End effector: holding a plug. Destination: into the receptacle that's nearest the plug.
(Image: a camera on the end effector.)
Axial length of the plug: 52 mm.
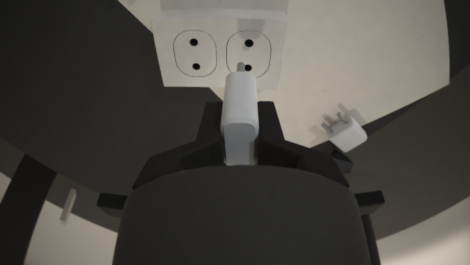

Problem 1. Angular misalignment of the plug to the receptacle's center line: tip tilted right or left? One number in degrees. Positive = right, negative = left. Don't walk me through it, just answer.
-1.5
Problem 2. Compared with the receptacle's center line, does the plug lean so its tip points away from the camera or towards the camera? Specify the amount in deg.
0.2° away
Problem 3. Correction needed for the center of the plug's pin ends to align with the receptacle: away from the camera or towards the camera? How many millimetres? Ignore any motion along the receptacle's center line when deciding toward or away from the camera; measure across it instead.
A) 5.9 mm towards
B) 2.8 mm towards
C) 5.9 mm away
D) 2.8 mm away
B
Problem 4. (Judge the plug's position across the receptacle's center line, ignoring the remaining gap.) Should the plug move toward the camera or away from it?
toward
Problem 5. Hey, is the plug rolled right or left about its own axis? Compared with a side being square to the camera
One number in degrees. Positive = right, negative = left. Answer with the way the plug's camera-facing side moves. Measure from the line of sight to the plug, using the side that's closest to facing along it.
-1.1
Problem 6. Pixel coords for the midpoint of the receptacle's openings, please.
(248, 56)
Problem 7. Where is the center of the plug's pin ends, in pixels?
(241, 78)
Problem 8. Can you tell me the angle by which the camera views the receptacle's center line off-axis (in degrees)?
28.0
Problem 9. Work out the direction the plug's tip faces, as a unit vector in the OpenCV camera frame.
[0.02, -0.74, 0.67]
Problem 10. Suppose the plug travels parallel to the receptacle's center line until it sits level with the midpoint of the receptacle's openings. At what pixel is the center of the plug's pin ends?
(242, 59)
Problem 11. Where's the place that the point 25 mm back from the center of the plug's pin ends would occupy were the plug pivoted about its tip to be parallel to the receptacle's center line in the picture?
(239, 106)
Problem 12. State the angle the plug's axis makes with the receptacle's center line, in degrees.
1.6
